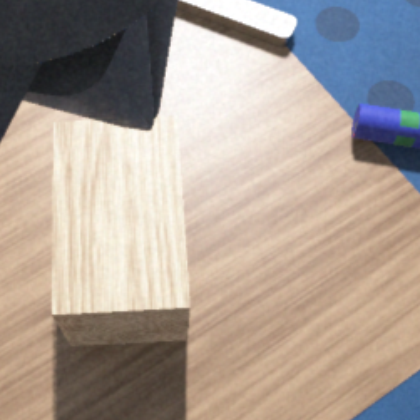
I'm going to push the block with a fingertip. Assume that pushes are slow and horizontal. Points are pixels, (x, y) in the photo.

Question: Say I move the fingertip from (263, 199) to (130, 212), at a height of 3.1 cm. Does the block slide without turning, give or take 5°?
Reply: No.

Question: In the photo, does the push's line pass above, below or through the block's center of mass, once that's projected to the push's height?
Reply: Above it

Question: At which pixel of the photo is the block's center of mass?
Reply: (122, 234)

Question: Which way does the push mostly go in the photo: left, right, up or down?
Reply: left
